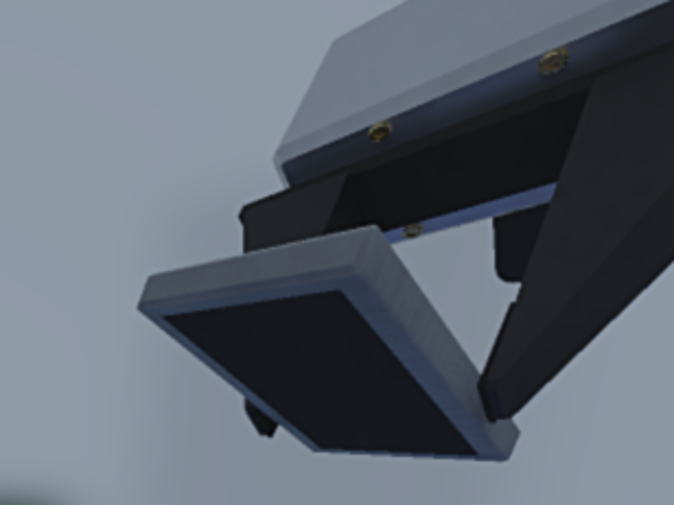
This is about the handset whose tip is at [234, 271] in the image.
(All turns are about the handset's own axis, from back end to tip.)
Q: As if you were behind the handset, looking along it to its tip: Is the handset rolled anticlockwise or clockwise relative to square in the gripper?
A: anticlockwise

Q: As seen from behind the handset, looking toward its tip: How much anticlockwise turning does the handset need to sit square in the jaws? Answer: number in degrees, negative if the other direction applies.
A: -7

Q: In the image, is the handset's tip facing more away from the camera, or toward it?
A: toward

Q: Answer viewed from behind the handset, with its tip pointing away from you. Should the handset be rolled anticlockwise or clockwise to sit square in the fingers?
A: clockwise

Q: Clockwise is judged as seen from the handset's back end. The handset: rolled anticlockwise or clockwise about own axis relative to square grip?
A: anticlockwise
